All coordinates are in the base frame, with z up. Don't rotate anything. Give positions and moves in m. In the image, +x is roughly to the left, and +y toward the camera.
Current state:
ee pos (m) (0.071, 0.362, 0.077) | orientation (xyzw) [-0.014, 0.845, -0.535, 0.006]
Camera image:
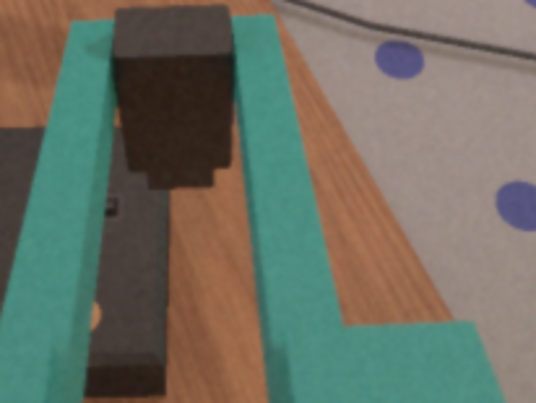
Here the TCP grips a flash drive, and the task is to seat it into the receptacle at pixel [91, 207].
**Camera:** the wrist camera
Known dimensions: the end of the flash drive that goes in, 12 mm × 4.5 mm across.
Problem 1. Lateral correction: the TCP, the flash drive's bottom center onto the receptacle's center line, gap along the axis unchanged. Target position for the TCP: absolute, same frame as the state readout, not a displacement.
(0.092, 0.345, 0.077)
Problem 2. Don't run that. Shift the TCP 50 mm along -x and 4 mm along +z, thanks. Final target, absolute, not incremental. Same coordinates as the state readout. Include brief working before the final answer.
Now at (0.071, 0.362, 0.077)
Move by (-0.050, 0.000, 0.004)
x: 0.071 - 0.050 = 0.021
y: 0.362 + 0.000 = 0.362
z: 0.077 + 0.004 = 0.081
Answer: (0.021, 0.362, 0.081)
